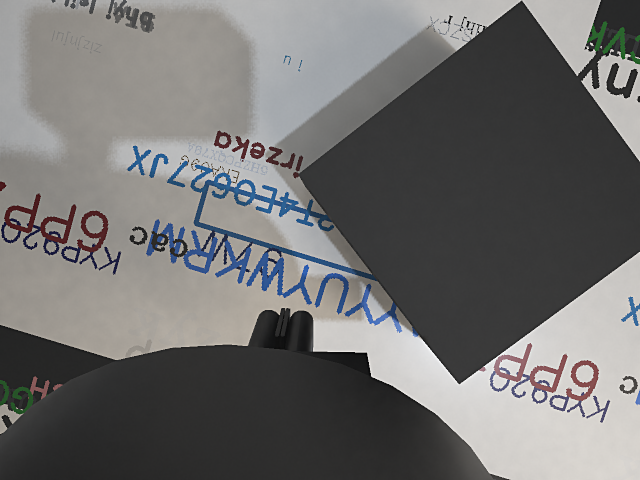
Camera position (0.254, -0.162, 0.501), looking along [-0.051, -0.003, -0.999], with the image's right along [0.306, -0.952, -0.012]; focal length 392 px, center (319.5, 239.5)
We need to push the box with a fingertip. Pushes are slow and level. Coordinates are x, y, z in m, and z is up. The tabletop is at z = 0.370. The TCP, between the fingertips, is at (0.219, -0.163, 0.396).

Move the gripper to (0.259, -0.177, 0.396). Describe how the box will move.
It slides, and turns clockwise by about 15° (seen from above).

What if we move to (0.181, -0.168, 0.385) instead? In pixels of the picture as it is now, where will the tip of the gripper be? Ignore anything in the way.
(267, 455)

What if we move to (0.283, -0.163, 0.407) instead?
(363, 104)

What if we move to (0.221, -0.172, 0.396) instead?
(319, 349)

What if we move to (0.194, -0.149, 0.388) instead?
(218, 403)
